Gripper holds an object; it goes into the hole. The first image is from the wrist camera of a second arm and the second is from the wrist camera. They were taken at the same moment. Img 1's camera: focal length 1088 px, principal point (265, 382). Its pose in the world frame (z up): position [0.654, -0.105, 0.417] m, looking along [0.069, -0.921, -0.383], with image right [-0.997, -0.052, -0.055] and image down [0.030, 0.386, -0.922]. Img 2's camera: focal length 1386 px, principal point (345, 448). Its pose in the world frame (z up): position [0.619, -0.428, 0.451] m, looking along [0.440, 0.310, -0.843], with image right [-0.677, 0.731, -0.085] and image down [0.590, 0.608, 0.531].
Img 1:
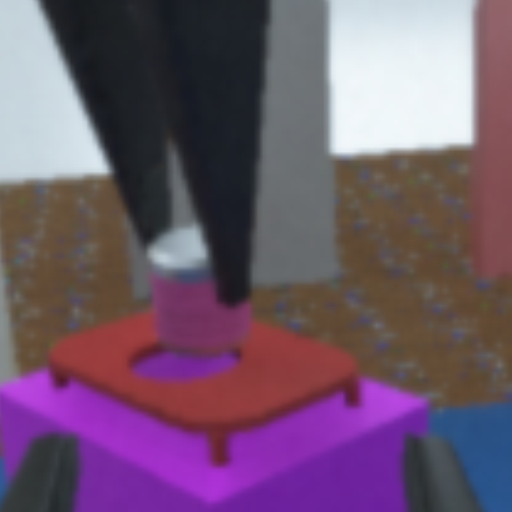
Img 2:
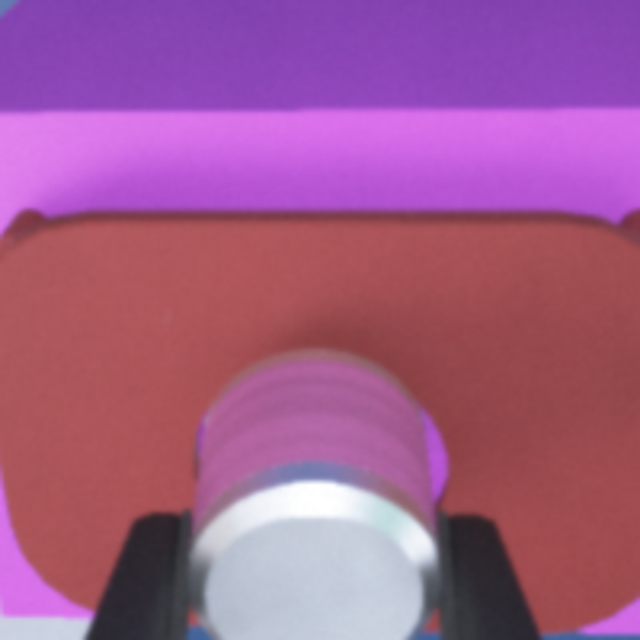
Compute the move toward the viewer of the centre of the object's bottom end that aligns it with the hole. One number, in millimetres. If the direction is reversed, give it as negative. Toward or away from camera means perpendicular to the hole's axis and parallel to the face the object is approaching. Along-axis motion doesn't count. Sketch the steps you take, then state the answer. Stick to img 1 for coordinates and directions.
Img 1: leading end at (204, 341), hole at (184, 358)
Img 2: leading end at (315, 434), hole at (319, 471)
Let g be the gap along the axis, d the offset away from img 1's camera, and s the offset to the right in img 1
s ≈ 5.7 mm
In img 1 it looks 4.1 mm out along the axis: 0.93 g + 0.36 d = 4.1
In img 2 it looks -1.3 mm across the axis (right is positive): -0.9 d + 0.43 s = -1.3
Solving: g = 2.8 mm, d = 4.2 mm
Answer: 4.2
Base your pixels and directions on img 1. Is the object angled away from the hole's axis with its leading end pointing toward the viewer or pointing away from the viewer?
away
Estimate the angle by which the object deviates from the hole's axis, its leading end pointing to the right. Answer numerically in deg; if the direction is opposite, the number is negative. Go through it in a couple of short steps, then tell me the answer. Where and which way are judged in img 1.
Leading end at (204, 341)
20 mm back along its center line: (199, 272)
If it were straight, that would be at (198, 269)
The difference has a component of 0.7 px to the right
At about 3.79 px/mm, that's 0.7 / 3.79 = 0.2 mm
Its rear end leans asin(0.2 / 20) = 1° that way, so its leading end points to the left
Answer: -1
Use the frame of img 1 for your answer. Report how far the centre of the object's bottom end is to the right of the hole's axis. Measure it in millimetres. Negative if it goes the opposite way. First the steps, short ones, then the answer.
Leading end at (204, 341), hole at (184, 358)
Gap along the axis ≈ 2.8 mm
Pushed straight in, it lands at (205, 350)
Its miss has a component of 21.2 px to the right
Scale that way ≈ 3.69 px/mm
Offset = 21.2 / 3.69 = 5.7 mm
Answer: 5.7
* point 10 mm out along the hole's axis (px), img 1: (181, 322)
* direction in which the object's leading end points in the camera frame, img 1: [0.03, 0.87, 0.49]
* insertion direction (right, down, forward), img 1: [0.05, 0.92, 0.38]
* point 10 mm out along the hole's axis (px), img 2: (310, 519)
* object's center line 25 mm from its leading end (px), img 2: (314, 575)
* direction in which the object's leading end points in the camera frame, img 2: [-0.02, -0.58, 0.81]
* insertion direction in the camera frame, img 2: [0.08, -0.53, 0.84]
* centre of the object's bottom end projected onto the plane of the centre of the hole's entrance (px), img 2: (317, 421)
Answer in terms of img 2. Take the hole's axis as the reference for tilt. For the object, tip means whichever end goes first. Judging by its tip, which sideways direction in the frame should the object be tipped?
Right
